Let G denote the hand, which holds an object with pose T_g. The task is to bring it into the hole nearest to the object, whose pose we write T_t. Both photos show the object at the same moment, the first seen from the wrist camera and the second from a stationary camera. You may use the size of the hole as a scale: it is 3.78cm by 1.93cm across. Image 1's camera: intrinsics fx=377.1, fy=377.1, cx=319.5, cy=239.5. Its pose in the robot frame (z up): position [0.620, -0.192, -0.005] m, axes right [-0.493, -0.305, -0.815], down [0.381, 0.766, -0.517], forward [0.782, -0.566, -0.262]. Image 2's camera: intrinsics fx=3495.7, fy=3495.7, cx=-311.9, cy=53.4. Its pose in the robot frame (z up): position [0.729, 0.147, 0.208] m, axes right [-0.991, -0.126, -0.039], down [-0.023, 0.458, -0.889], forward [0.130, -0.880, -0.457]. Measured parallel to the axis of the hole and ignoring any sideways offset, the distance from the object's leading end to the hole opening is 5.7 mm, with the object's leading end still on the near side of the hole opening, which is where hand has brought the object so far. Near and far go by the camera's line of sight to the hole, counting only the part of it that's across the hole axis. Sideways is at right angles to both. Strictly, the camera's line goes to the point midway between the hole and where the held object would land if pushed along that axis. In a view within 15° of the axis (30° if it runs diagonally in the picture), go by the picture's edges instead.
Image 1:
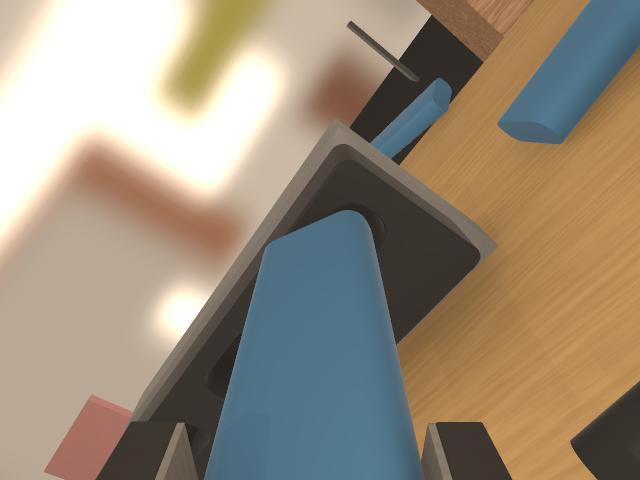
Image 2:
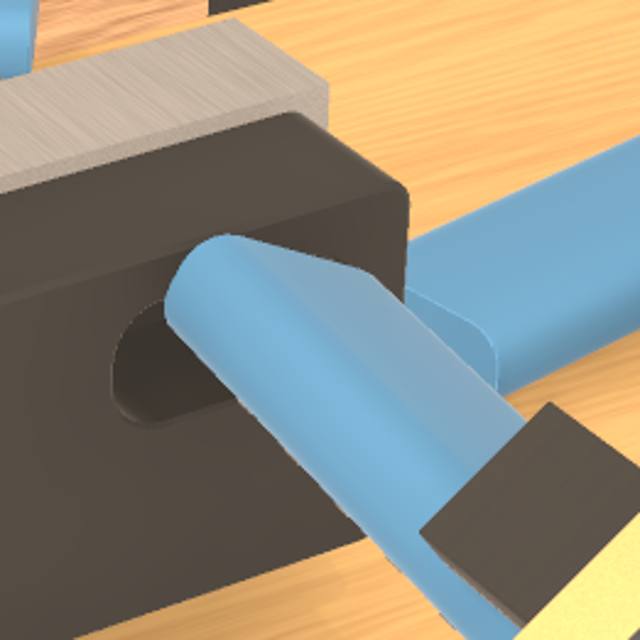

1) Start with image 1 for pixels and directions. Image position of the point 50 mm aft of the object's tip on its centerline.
[311, 383]
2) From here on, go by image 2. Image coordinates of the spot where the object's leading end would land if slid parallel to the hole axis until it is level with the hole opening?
[248, 282]
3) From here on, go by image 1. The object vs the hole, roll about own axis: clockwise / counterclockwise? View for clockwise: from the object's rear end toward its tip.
clockwise
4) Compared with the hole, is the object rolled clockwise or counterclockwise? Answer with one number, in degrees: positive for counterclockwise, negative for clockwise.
-28
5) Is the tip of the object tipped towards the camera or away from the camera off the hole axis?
towards
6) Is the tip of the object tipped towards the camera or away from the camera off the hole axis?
towards
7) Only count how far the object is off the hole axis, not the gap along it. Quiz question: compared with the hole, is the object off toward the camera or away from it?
Toward it
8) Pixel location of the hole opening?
[335, 256]
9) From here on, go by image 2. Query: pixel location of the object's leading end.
[272, 301]
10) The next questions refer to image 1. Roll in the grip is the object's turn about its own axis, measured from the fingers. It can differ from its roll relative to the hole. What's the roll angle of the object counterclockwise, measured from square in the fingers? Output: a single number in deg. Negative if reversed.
27
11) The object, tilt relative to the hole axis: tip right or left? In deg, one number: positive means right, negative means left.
2
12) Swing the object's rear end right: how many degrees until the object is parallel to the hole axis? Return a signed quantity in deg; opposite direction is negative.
2
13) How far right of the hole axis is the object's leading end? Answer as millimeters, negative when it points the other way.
-6
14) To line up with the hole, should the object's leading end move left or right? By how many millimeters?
right, 6 mm
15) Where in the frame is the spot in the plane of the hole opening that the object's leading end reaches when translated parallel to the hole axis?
[316, 238]
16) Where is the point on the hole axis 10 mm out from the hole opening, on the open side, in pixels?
[337, 271]
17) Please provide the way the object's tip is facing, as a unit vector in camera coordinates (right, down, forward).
[0.01, -0.51, 0.86]
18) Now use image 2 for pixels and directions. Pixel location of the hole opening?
[234, 341]
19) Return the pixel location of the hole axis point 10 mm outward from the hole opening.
[277, 375]
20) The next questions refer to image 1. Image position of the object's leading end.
[317, 246]
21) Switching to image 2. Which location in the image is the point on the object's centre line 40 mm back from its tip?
[434, 463]
